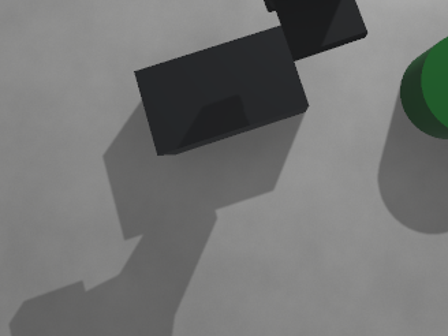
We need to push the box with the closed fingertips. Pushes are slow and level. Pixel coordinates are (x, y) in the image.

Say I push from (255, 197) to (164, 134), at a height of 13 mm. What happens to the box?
It slides, and turns clockwise by about 25° (seen from above).
